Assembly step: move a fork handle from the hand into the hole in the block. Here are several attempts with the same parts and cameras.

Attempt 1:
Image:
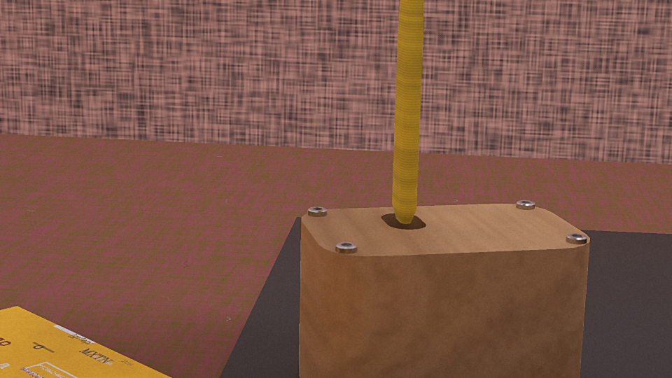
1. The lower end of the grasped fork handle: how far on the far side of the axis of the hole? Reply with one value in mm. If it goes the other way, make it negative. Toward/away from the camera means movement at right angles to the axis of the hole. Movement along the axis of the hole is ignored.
0.0

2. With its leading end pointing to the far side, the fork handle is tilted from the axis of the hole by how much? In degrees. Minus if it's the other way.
0

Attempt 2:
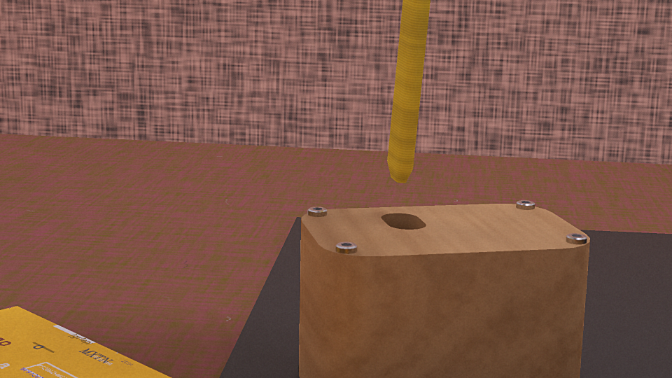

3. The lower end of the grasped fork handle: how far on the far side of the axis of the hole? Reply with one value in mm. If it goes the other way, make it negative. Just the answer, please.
4.0

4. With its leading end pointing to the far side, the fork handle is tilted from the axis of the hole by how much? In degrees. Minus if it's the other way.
3

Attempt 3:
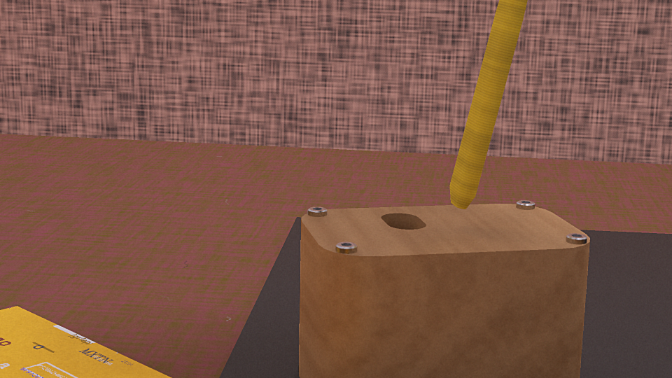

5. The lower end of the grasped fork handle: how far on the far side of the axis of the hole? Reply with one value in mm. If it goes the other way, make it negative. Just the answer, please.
-5.3

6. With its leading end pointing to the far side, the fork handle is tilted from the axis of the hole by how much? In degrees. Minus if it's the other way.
-3

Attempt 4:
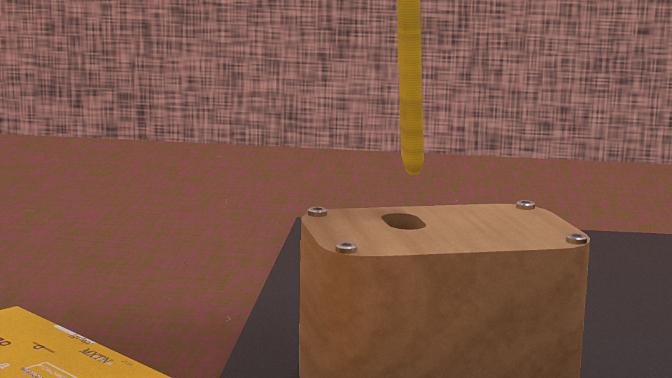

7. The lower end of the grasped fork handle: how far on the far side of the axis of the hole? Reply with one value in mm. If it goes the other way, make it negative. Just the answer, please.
7.1

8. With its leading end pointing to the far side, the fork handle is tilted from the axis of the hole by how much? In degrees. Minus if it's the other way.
0

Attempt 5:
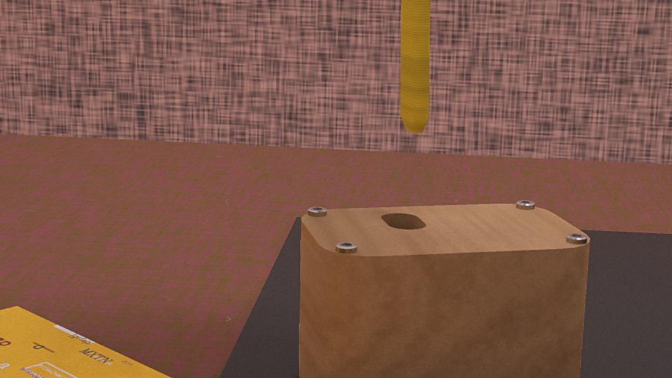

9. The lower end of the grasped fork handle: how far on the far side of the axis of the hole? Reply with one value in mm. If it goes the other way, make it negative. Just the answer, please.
7.0

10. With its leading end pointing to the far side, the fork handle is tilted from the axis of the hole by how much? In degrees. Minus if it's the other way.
1

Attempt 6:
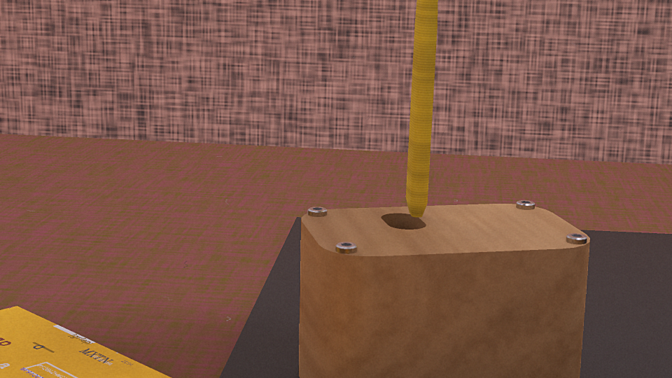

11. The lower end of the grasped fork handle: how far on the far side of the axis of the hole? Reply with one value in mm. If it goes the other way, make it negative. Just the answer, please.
2.4

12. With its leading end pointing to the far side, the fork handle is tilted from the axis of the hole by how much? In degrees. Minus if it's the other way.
-2

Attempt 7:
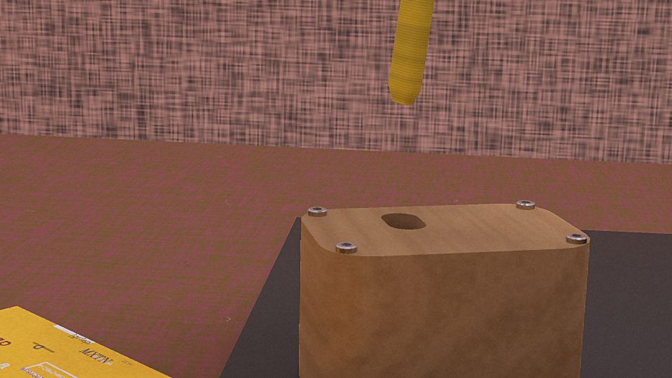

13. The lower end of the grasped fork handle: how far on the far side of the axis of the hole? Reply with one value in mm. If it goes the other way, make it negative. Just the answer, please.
-2.4

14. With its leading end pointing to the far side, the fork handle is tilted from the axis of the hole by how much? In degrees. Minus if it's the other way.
-2

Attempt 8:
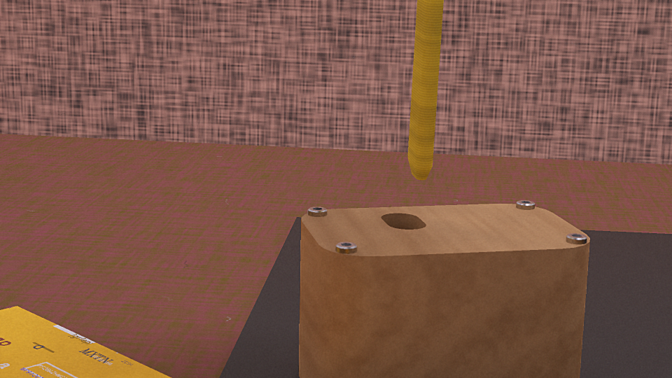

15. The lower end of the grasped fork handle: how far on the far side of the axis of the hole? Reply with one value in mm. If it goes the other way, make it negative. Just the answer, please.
1.2

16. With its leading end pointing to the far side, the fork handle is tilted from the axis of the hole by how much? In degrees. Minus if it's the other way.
5
